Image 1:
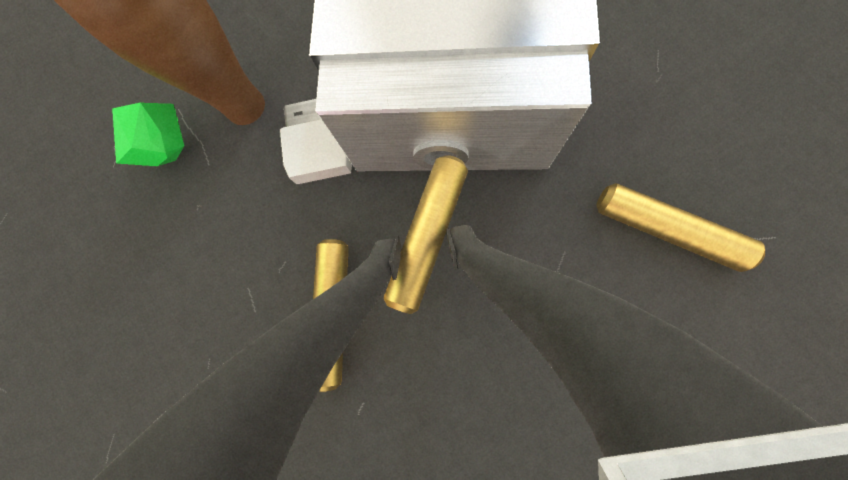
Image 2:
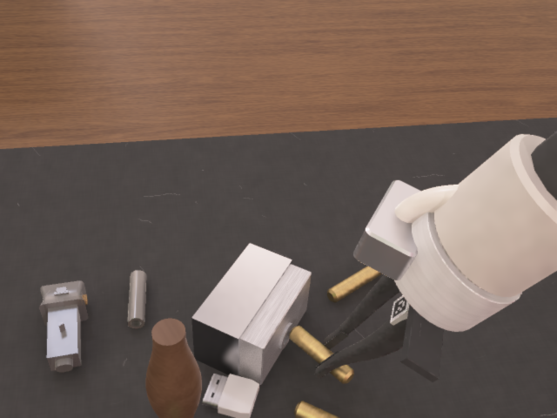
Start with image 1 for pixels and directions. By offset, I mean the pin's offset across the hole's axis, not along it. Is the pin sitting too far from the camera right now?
No

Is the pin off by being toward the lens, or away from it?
Toward the lens, 2.9 mm.

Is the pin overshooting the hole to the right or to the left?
right

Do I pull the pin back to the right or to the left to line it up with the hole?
left

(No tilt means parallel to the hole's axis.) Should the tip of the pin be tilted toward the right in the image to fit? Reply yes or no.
no

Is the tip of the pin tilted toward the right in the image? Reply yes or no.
yes
